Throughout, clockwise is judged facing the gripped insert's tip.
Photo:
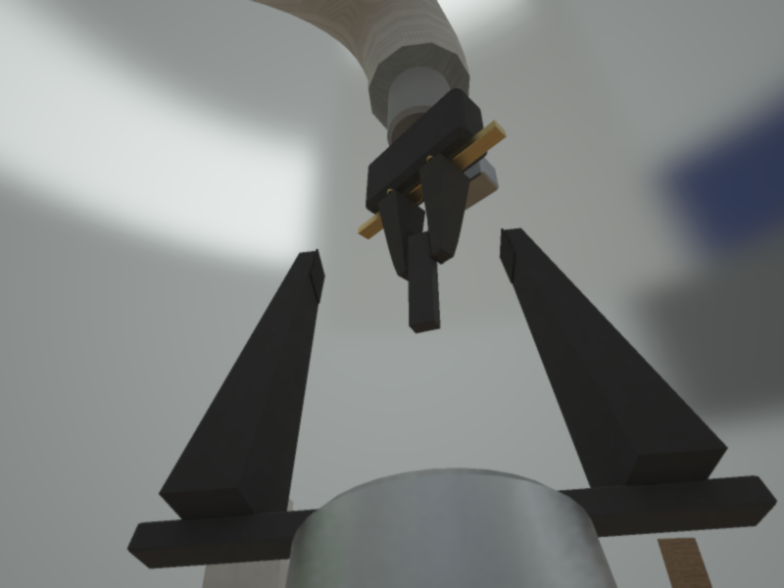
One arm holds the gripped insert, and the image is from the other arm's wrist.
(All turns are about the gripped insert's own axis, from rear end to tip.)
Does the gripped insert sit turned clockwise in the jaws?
Yes
